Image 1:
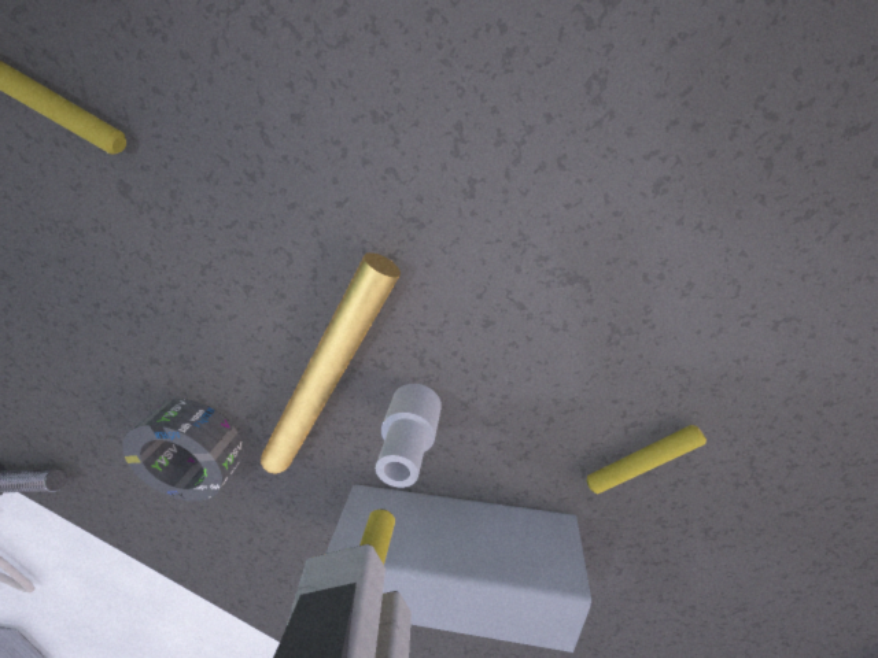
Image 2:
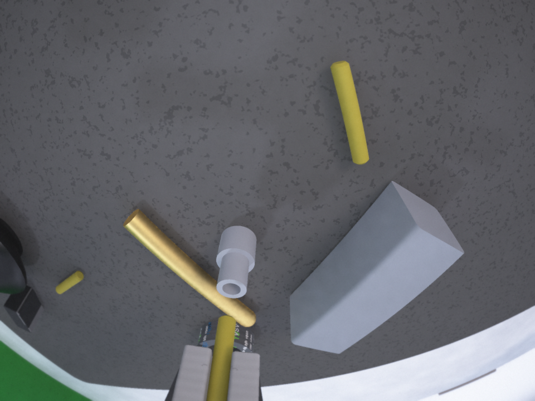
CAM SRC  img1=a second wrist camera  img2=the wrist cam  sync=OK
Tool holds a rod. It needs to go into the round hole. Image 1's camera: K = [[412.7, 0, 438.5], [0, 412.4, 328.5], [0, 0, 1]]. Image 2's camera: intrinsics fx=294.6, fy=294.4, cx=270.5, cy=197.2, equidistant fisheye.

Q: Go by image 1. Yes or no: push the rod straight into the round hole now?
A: Yes. It's lined up and straight, so slide it straight in.
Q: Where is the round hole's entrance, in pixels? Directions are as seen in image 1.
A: [396, 471]
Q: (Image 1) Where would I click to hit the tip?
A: [383, 515]
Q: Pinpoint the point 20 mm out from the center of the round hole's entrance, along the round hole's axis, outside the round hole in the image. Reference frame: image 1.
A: [373, 551]
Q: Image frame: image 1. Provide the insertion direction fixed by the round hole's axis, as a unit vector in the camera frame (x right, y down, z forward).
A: [0.14, -0.47, 0.87]
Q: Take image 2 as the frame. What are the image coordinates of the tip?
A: [227, 318]
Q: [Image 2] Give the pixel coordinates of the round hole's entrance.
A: [231, 289]
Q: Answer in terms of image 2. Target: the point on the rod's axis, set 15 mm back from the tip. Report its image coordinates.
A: [221, 360]
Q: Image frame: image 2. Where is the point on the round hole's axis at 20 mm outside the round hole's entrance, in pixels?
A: [224, 340]
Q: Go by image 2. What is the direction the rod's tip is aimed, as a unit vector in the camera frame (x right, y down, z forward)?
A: [0.02, -0.55, 0.83]
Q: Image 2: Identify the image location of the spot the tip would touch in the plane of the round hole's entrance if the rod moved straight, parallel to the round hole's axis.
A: [231, 289]
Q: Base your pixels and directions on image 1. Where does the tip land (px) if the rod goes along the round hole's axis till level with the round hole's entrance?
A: [396, 471]
